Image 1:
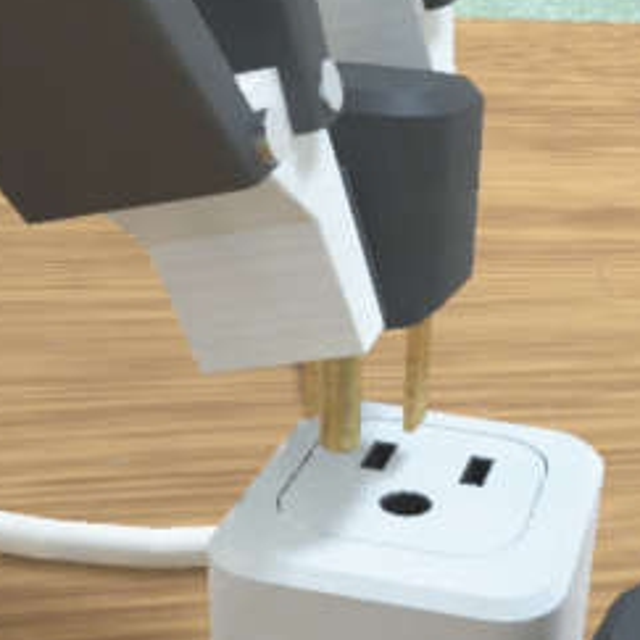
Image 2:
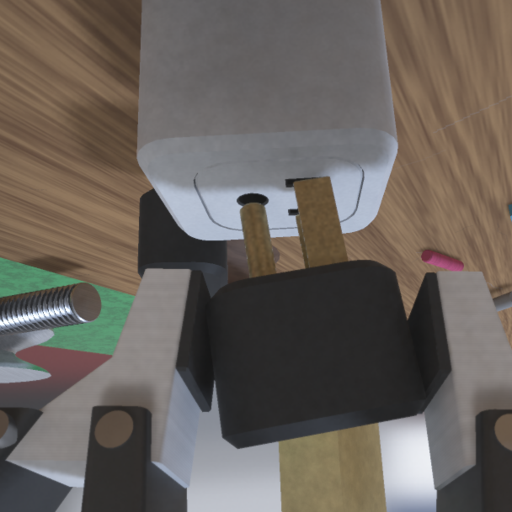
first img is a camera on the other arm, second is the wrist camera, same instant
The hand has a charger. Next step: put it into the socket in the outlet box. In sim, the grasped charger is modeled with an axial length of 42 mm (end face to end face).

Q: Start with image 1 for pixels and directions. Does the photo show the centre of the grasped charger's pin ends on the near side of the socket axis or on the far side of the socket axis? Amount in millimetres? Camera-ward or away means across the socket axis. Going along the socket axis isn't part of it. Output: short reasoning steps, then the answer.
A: Image 1: tip at (353, 432), socket at (417, 481)
Image 2: tip at (283, 202), socket at (281, 199)
Let g be the gap along the axis, d the offset away from image 1's camera, and s the offset to the right in image 1
s ≈ -8.0 mm
In image 1 it looks 5.6 mm out along the axis: 0.88 g + 0.47 d + 0.01 s = 5.6
In image 2 it looks 0.4 mm across the axis (right is positive): 0.96 d + 0.28 s = 0.4
Solving: g = 5.0 mm, d = 2.8 mm
=> Far side, 2.8 mm
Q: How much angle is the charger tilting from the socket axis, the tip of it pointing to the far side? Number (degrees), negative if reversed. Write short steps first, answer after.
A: Tip at (353, 432)
30 mm back along its center line: (362, 182)
If it were straight, that would be at (358, 190)
The difference has a component of 9.5 px to the far side
At about 2.62 px/mm, that's 9.5 / 2.62 = 3.6 mm
Its tail end leans asin(3.6 / 30) = 7° that way, so its tip points to the near side
=> -7
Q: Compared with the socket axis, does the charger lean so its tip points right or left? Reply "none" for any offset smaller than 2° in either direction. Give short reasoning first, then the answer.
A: Tip at (353, 432)
30 mm back along its center line: (362, 182)
If it were straight, that would be at (358, 190)
The difference has a component of 2.9 px right
At about 8.95 px/mm, that's 2.9 / 8.95 = 0.3 mm
Its tail end leans asin(0.3 / 30) = 1° that way, so its tip points left
=> none
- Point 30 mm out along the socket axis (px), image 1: (429, 245)
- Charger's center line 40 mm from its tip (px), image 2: (324, 422)
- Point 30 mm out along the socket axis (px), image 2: (288, 344)
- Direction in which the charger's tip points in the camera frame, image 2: [-0.18, -0.95, 0.26]
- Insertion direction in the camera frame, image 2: [-0.06, -0.97, 0.25]
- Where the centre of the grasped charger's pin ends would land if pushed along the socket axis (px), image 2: (282, 177)
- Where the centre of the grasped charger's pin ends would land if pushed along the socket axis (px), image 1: (353, 468)
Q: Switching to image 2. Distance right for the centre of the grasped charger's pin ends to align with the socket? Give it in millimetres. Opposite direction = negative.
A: -0.4
